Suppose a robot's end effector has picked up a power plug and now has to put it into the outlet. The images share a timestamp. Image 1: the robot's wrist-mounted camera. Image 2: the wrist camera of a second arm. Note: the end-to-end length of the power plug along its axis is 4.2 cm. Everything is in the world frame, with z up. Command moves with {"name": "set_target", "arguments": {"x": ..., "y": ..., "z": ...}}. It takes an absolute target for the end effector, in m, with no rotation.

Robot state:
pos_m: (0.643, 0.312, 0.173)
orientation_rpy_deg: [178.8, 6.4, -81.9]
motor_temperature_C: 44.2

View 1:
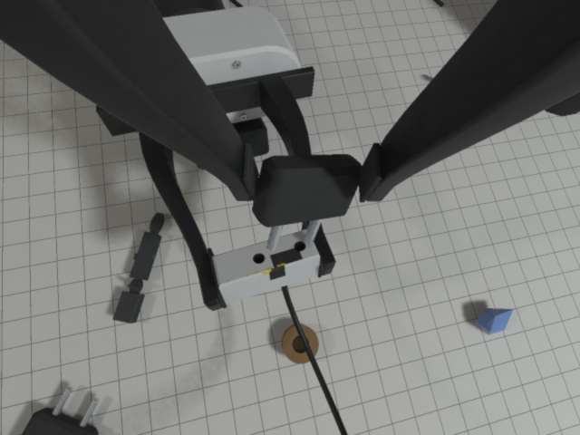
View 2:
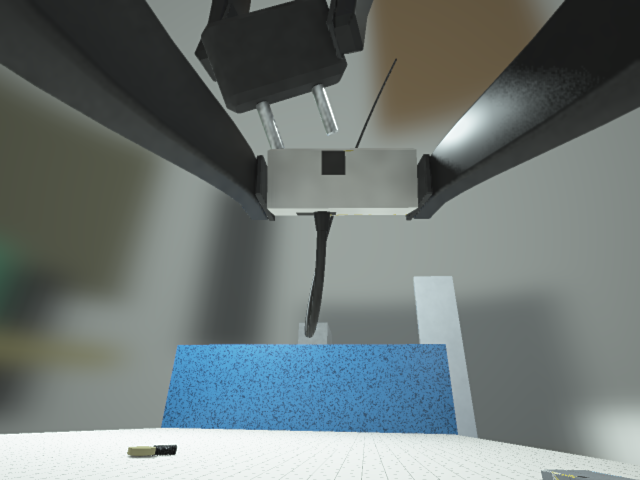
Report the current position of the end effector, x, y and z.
(0.643, 0.312, 0.173)
